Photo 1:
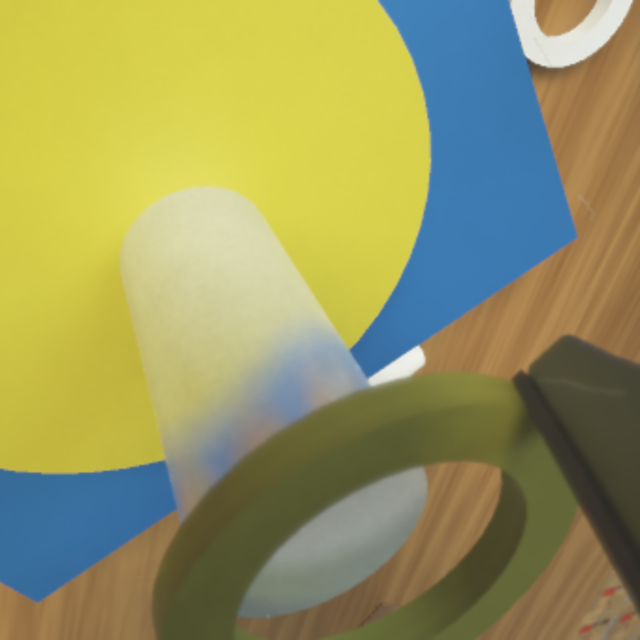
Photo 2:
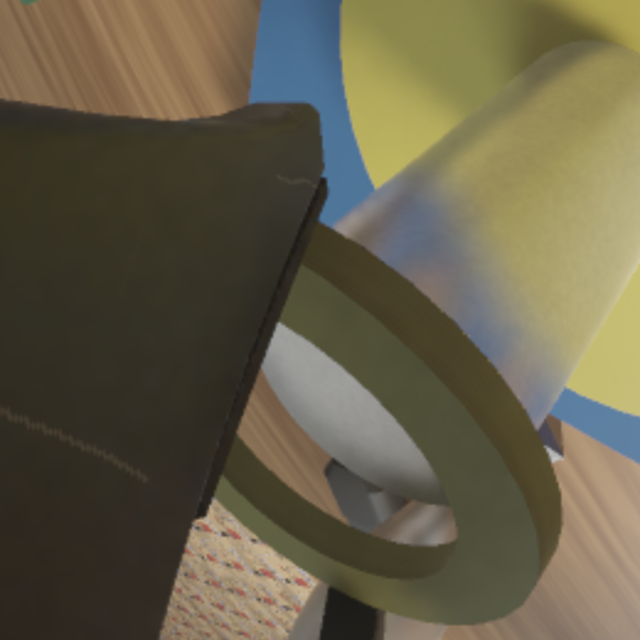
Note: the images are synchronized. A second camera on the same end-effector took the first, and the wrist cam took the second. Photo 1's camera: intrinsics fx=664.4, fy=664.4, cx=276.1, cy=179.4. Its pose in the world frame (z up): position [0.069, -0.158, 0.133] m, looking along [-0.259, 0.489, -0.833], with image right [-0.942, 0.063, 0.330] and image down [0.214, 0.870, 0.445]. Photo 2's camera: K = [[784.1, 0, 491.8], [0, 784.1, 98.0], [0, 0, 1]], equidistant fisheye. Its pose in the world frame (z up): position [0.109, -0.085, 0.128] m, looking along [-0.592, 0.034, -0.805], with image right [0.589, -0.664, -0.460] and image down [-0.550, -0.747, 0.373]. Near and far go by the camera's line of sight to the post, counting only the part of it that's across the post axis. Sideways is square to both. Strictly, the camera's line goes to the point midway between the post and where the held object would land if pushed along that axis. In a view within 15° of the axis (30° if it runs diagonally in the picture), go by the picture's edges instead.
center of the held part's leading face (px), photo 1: (369, 540)
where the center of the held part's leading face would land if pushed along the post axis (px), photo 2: (335, 405)
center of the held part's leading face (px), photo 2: (320, 420)
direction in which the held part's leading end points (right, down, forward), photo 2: [0.46, -0.37, 0.81]
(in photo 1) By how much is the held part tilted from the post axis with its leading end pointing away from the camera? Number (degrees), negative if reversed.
0
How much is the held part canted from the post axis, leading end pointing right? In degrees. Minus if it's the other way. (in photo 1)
0
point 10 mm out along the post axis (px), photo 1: (359, 634)
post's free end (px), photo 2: (369, 397)
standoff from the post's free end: 2.1 mm
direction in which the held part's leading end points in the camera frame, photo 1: [-0.33, -0.44, 0.83]
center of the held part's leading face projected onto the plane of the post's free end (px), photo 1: (360, 522)
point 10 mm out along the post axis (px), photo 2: (293, 478)
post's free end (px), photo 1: (316, 533)
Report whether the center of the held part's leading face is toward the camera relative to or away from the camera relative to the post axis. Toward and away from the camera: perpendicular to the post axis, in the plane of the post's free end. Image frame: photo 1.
away
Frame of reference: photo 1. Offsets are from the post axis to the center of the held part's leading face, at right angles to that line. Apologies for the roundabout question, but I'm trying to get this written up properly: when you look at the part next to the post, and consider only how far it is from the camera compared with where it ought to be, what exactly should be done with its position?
Move it closer to the camera
